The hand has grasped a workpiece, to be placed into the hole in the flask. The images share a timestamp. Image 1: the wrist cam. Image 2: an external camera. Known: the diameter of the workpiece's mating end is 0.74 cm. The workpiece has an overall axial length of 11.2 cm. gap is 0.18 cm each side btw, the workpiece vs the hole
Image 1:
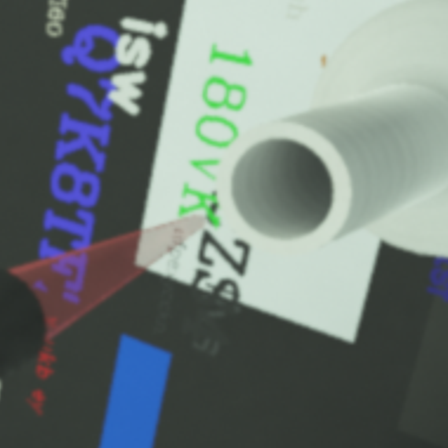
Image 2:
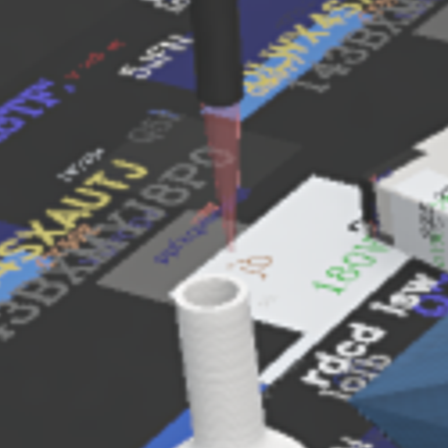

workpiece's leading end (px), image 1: (199, 220)
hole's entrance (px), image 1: (280, 189)
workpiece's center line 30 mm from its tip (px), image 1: (25, 306)
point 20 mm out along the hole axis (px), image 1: (185, 225)
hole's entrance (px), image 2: (211, 292)
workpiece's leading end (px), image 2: (231, 250)
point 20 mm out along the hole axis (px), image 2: (199, 204)
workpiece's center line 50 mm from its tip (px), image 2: (214, 14)
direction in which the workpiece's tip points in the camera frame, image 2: [-0.06, 0.85, 0.53]
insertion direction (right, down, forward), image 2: [-0.03, 0.81, 0.58]
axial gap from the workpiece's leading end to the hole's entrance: 9.0 mm
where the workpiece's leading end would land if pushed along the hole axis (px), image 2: (236, 289)
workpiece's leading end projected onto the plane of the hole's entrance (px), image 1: (240, 205)
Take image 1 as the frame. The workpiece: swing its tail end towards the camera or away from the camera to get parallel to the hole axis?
towards
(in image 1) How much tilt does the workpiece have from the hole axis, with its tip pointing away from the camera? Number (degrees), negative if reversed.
-3
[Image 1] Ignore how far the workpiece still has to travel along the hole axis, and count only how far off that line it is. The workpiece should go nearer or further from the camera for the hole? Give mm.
Nearer, 4.8 mm.
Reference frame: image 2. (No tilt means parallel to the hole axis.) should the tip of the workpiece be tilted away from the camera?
yes
